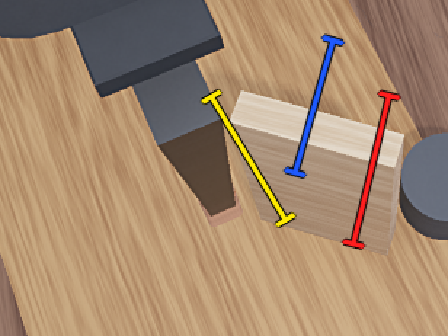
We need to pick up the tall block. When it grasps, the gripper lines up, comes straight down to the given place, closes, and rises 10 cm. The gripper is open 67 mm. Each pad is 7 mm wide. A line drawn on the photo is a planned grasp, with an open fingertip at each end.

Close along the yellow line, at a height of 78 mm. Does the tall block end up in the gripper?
No
